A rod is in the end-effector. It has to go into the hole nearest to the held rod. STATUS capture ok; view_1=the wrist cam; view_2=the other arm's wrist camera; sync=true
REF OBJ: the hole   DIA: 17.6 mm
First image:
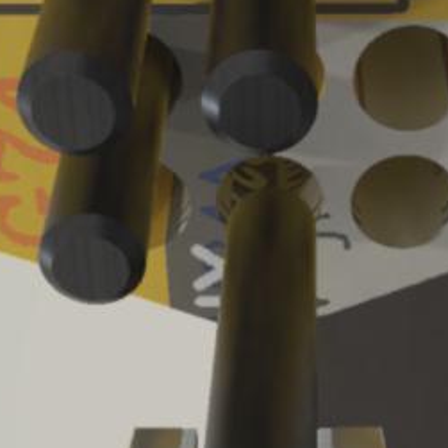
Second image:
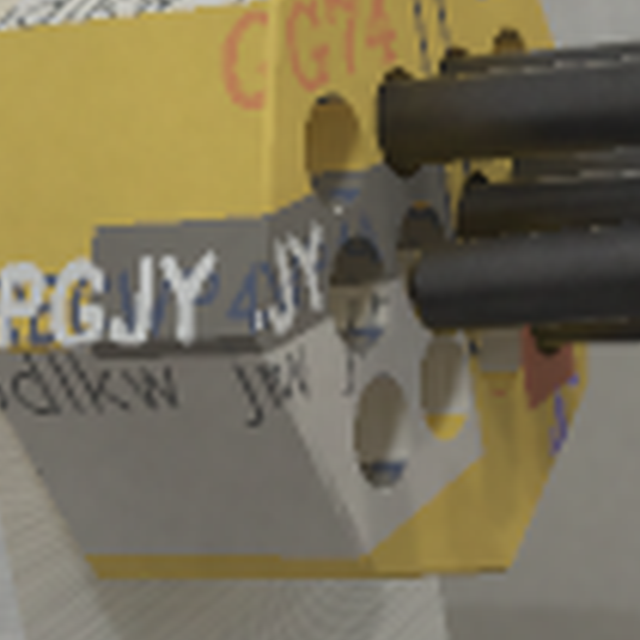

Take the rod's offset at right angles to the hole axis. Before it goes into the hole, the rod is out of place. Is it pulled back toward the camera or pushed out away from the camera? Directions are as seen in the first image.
Pulled back

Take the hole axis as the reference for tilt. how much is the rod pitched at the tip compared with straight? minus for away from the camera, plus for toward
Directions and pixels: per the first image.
-7°
